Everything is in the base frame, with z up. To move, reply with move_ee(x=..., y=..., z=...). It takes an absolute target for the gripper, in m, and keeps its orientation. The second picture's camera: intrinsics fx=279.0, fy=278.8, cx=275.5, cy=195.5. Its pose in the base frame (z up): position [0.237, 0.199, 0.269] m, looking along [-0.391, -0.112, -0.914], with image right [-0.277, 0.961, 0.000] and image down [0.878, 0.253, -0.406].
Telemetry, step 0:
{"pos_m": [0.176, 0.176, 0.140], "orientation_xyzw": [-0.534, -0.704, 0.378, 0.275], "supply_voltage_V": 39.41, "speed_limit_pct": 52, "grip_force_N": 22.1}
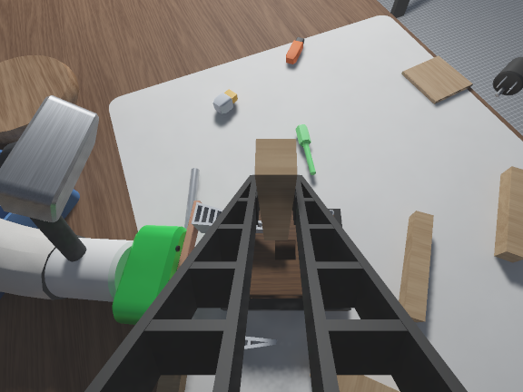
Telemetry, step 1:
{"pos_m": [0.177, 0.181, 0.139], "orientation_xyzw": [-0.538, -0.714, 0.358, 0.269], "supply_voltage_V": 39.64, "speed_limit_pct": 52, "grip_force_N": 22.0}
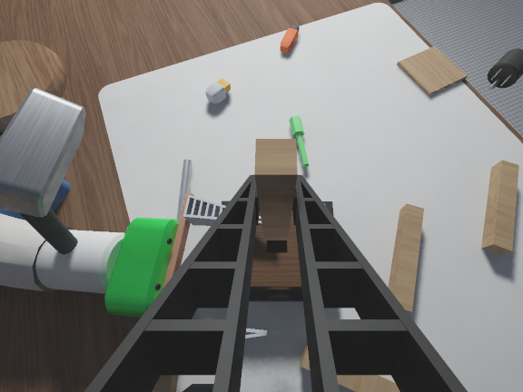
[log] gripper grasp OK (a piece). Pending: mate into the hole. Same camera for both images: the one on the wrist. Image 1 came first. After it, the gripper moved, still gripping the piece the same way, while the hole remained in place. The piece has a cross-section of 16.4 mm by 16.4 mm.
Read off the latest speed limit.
52%
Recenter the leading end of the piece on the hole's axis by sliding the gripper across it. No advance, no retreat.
move_ee(x=0.177, y=0.182, z=0.139)
